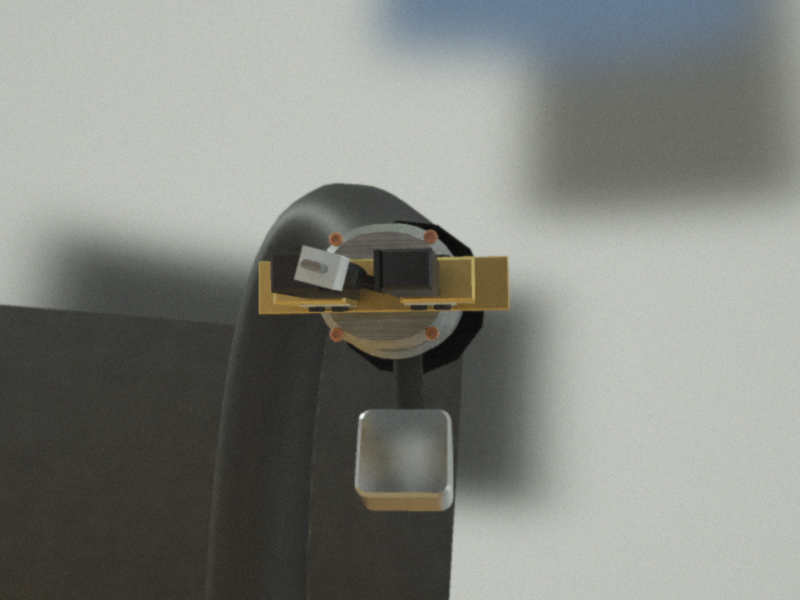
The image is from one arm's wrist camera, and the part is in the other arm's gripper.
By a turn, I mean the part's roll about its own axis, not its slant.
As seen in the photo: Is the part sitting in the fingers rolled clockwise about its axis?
Yes
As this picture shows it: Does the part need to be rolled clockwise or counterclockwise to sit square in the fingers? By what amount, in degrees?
Counterclockwise, 16°
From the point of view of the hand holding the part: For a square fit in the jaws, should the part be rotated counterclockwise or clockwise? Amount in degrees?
Clockwise, 16°
